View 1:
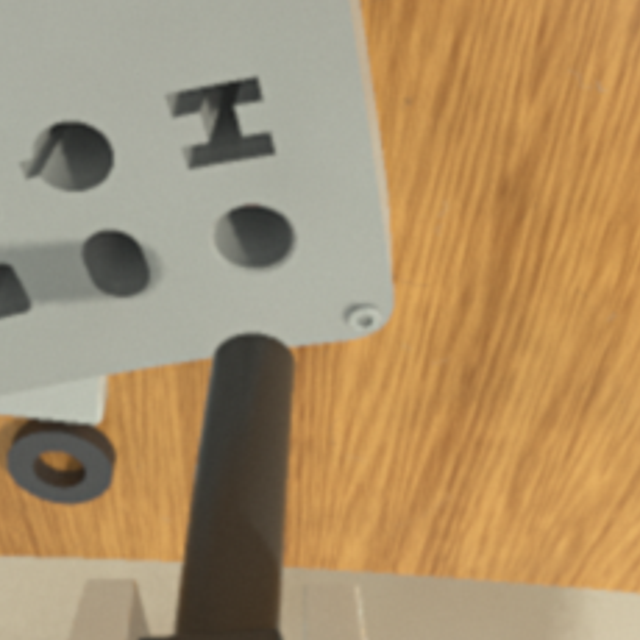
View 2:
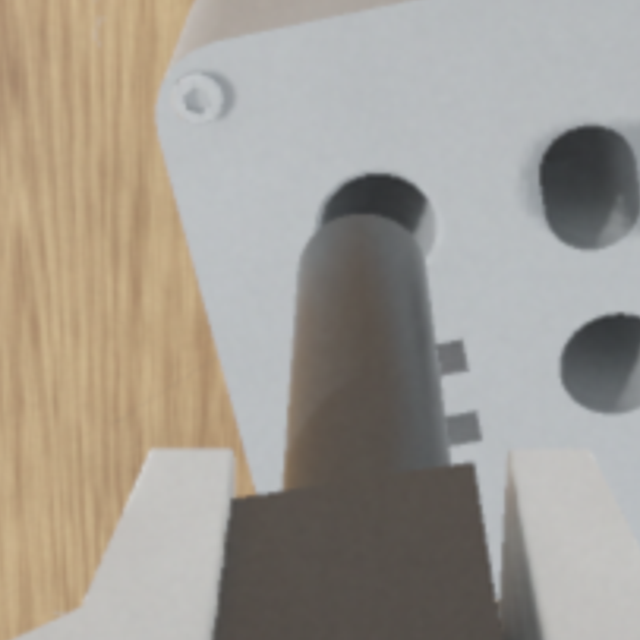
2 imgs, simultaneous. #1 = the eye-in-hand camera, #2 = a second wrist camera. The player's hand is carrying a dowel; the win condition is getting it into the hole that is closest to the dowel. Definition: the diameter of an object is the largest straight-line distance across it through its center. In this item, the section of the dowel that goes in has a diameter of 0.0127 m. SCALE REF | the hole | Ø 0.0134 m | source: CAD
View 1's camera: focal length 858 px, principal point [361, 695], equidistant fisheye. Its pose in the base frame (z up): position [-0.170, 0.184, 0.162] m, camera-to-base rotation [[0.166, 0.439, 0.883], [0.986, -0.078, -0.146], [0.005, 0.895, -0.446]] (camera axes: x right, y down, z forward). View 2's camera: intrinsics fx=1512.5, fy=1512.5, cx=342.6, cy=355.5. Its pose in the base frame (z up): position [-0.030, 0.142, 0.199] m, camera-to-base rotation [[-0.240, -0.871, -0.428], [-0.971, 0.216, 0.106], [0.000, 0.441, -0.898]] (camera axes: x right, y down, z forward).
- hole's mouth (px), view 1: [252, 239]
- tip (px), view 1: [253, 364]
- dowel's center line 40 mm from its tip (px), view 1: [231, 582]
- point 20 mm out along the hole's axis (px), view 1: [241, 310]
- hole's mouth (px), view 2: [378, 230]
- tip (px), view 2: [362, 275]
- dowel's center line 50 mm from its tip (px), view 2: [370, 566]
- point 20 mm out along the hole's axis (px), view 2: [382, 301]
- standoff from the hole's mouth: 26.2 mm
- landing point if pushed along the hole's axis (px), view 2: [359, 183]
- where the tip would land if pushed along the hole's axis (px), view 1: [266, 266]

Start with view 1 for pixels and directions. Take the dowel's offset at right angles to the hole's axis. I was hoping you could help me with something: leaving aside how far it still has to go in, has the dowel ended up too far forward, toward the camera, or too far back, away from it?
back

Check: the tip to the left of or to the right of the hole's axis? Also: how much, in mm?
right, 2.9 mm
